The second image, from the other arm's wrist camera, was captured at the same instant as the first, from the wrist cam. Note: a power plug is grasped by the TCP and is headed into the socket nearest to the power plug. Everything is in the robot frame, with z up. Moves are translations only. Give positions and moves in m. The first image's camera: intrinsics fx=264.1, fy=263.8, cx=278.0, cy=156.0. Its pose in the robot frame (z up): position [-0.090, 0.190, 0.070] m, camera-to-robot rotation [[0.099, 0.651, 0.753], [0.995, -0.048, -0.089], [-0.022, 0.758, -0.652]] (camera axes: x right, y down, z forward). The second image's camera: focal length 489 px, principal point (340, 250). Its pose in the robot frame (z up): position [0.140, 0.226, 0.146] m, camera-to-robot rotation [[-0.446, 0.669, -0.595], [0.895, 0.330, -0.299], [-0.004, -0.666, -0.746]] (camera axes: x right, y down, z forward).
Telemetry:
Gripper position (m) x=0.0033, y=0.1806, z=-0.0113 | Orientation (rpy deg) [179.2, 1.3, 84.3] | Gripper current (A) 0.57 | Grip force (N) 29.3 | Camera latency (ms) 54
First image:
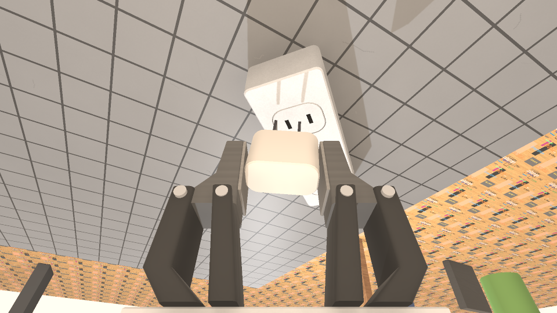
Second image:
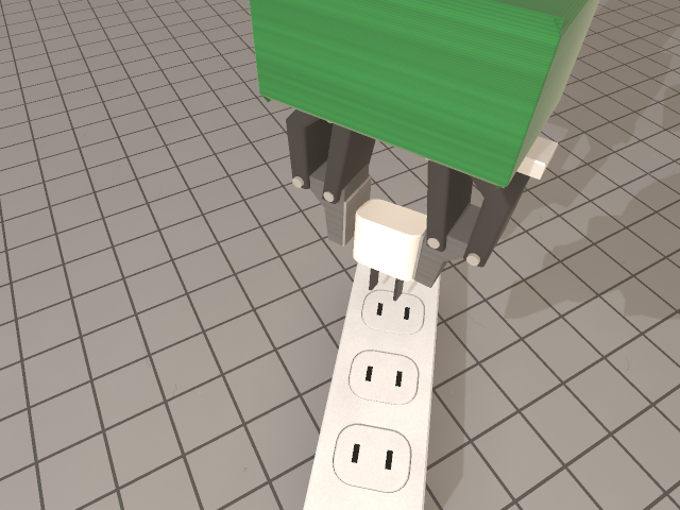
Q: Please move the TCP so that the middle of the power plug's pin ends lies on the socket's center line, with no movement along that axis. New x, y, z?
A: x=0.0071, y=0.1868, z=-0.0113
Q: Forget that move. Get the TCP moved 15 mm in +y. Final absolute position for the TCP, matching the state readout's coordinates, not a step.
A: x=0.0033, y=0.1956, z=-0.0113
